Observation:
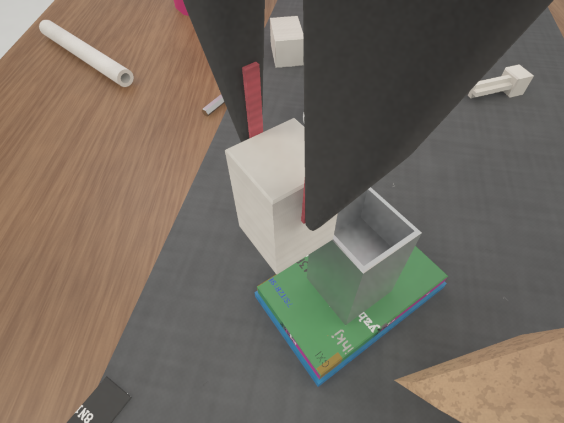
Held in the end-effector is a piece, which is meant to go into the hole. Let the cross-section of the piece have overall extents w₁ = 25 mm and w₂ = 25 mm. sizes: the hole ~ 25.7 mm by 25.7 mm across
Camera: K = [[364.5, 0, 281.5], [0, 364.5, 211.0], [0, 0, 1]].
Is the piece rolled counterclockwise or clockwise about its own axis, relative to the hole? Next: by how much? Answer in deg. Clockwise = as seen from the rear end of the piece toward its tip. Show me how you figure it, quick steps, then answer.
Across its tip, its midline runs from [258, 249] to [310, 218]
Matched to the hole, that would run from [258, 249] to [310, 218]
So it's rolled about 0°
=> 0°
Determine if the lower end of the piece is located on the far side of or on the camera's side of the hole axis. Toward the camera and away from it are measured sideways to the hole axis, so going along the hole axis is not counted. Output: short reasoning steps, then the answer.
Tip at [285, 233], hole at [365, 224]
Gap along the axis ≈ 1.3 mm
Pushed straight in, it lands at [285, 235]
Its miss has a component of 22.2 px towards the camera
Scale that way ≈ 2.17 px/mm
Offset = 22.2 / 2.17 = 10.2 mm
=> camera's side
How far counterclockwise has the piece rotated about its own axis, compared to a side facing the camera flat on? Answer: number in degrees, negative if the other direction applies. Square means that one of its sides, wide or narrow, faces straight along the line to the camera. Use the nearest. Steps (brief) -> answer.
Across its tip, its midline runs from [258, 249] to [310, 218]
Square to the camera, that would run from [253, 233] to [317, 232]
So it's rolled about 34° counterclockwise
=> 34
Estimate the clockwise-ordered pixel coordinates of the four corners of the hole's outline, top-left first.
[318, 218], [367, 188], [414, 231], [363, 266]
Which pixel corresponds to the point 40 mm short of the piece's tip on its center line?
[284, 155]
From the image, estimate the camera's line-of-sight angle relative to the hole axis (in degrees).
37°
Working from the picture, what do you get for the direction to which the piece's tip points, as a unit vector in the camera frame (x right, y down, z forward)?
[0.02, 0.60, 0.80]
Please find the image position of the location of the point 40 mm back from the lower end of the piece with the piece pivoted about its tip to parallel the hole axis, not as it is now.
[284, 155]
